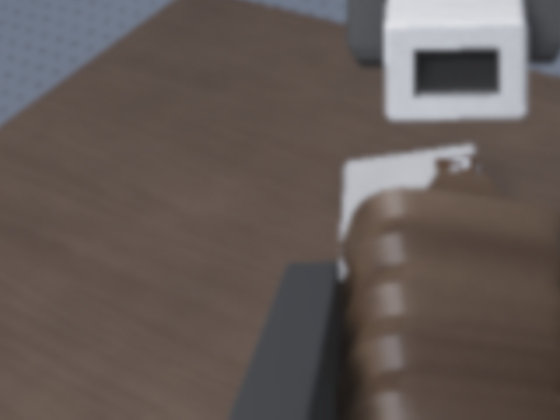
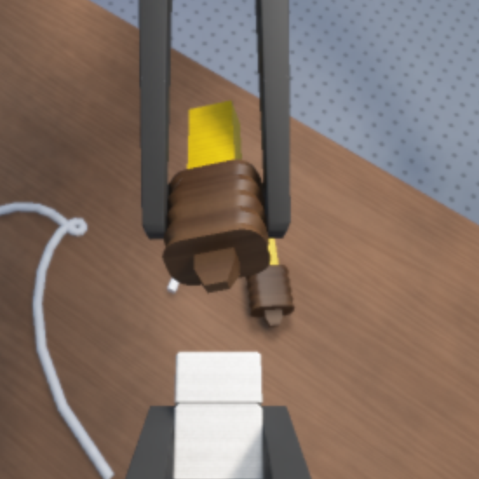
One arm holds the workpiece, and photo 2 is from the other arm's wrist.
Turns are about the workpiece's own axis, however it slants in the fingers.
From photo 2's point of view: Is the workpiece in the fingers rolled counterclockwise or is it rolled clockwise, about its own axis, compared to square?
counterclockwise
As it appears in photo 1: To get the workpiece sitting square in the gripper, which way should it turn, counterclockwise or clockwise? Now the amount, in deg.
15° counterclockwise
